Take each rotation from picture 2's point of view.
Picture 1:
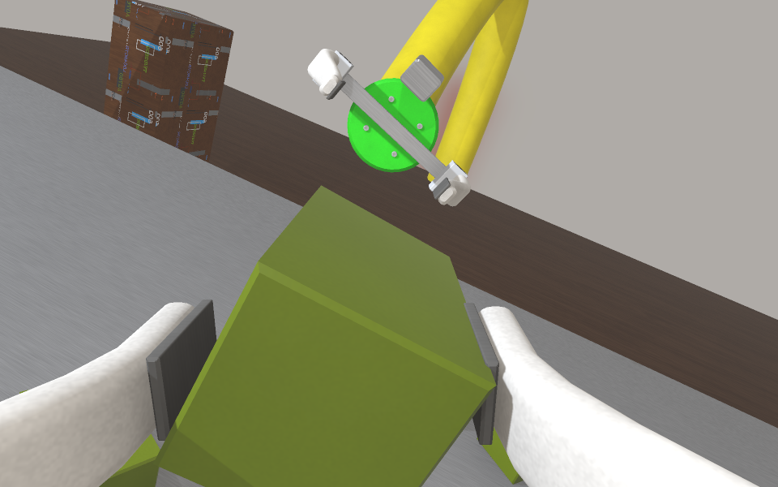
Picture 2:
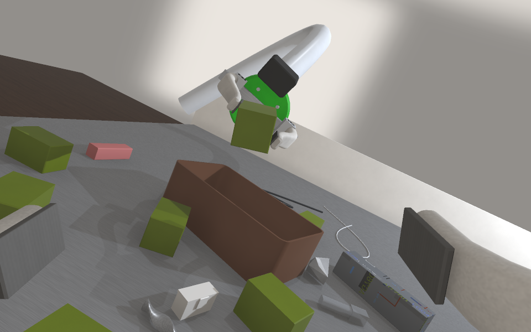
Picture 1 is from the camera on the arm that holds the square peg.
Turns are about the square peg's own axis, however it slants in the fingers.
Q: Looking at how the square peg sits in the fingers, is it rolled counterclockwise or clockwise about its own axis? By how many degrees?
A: counterclockwise, 29°
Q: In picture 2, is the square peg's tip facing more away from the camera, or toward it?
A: toward
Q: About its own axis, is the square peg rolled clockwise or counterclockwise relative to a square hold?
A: counterclockwise
